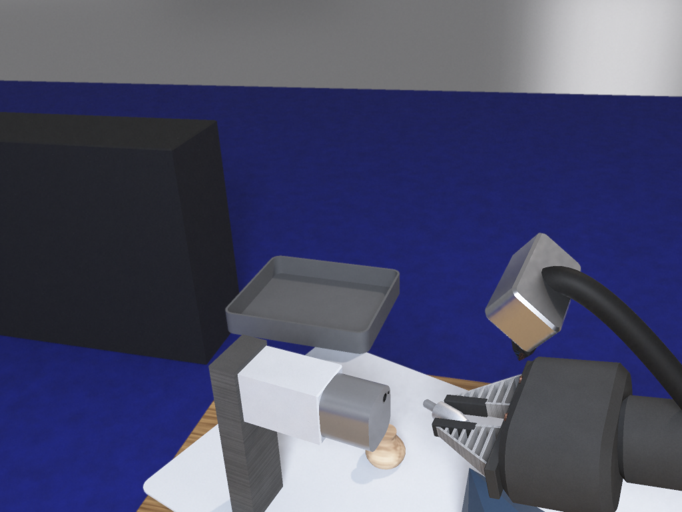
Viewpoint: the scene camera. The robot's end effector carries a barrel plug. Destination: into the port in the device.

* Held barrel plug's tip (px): (425, 402)
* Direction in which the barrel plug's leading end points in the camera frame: [-0.67, -0.29, 0.69]
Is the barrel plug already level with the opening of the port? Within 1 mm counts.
No
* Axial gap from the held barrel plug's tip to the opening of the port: 26.2 mm
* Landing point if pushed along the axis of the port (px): (386, 392)
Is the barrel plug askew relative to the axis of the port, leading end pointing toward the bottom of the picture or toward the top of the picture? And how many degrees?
13.0° up
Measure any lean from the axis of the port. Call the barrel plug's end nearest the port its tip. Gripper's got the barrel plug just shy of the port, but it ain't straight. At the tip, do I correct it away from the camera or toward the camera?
Toward
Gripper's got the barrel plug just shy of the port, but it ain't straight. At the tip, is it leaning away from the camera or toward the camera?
Away
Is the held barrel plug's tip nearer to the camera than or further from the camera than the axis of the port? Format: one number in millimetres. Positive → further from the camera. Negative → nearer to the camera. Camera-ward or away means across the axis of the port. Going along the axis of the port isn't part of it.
1.2
